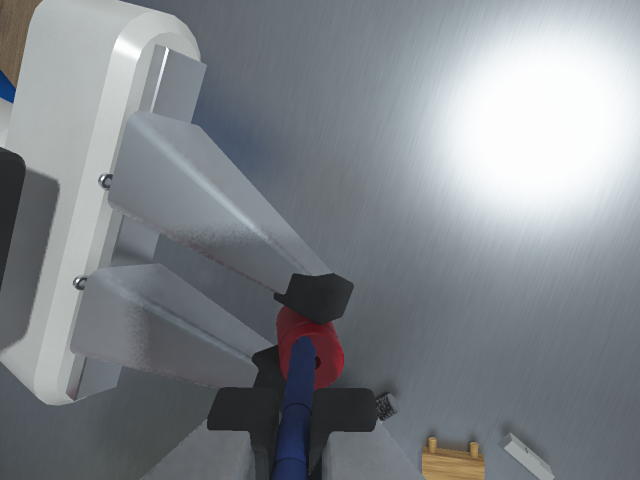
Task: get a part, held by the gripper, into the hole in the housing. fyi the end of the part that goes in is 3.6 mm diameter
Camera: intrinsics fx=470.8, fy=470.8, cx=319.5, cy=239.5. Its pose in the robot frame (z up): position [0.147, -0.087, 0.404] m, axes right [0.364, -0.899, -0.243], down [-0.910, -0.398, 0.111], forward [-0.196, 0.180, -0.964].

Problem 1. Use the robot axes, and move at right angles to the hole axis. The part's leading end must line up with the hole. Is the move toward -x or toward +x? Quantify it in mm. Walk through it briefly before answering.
Move to the right ≈ 0.8 mm, along [0.53, -0.78, -0.33]
Move away from the viewer ≈ 6.3 mm, along [-0.85, -0.49, -0.21]
x: 0.8 × 0.53 + 6.3 × -0.85 = -4.9 mm
Answer: -x, 4.9 mm

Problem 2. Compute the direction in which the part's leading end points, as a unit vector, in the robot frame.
[0.06, 0.27, -0.96]

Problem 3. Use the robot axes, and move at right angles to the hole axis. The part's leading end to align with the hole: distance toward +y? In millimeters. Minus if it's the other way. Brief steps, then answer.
Move to the right ≈ 0.8 mm, along [0.53, -0.78, -0.33]
Move away from the viewer ≈ 6.3 mm, along [-0.85, -0.49, -0.21]
y: 0.8 × -0.78 + 6.3 × -0.49 = -3.7 mm
Answer: -3.7

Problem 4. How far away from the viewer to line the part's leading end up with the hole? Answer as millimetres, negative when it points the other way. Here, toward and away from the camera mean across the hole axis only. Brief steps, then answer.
Leading end at (304, 342), hole at (312, 362)
Gap along the axis ≈ 1.1 mm
Pushed straight in, it lands at (304, 340)
Its miss has a component of 23.9 px toward the viewer
Scale that way ≈ 3.76 px/mm
Offset = 23.9 / 3.76 = 6.4 mm
Answer: 6.4

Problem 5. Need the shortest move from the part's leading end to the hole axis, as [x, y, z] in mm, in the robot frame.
[-4.9, -3.8, -1.6]

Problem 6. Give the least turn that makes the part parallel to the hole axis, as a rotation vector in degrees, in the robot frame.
[8, 3, 1]

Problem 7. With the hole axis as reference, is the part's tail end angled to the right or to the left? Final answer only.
Left

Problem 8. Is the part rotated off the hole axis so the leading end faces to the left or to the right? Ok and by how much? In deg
Right, 8°

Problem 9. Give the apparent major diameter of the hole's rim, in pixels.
17 px

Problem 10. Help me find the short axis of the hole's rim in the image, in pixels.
15 px

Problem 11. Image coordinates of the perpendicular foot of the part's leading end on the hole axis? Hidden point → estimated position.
(313, 365)
